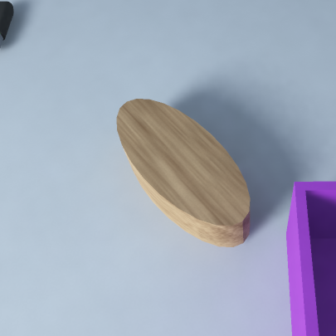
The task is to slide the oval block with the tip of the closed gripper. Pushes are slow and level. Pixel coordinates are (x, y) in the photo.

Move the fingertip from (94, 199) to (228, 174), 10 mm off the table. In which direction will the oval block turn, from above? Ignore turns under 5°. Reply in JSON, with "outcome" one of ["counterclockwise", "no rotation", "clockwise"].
{"outcome": "counterclockwise"}
